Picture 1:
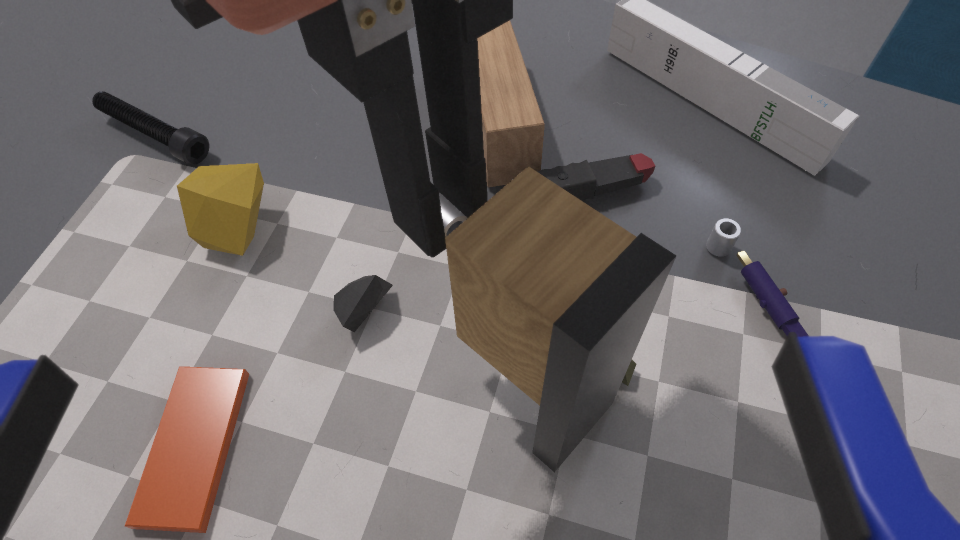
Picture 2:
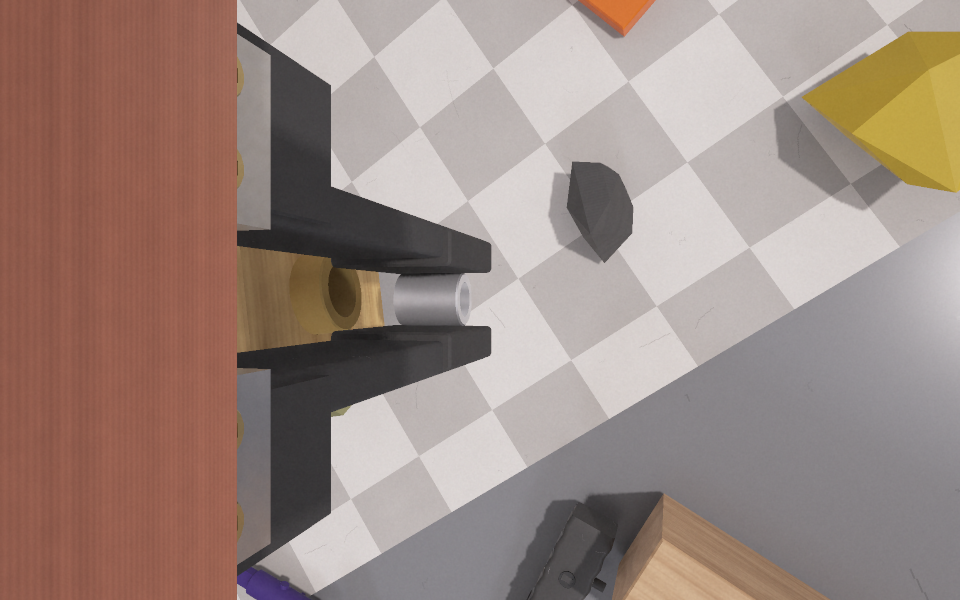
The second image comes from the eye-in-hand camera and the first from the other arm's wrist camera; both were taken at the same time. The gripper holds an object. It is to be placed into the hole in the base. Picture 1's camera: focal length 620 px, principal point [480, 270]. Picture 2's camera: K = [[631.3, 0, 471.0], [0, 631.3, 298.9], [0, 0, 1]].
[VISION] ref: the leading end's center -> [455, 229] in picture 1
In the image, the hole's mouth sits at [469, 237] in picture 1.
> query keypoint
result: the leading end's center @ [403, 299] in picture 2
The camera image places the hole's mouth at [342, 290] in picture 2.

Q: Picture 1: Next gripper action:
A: Tilt the object's rear end 6° down in the image and 5° towards the camera, pivoting on its leading end. Move the object 1.0 mm up in the image and 10.0 mm towards the camera. Then push it straight in.
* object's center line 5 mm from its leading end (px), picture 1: [446, 221]
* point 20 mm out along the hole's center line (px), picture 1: [428, 206]
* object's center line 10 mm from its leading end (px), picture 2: [442, 299]
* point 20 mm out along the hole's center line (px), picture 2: [420, 278]
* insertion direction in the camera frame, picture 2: [-0.95, 0.12, 0.30]
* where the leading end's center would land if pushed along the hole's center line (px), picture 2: [363, 304]
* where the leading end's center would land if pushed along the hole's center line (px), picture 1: [477, 246]

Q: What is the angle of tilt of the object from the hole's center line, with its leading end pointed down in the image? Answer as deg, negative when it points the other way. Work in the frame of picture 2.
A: -7

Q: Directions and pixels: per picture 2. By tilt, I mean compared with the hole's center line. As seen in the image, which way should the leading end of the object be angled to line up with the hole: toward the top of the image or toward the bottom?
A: bottom
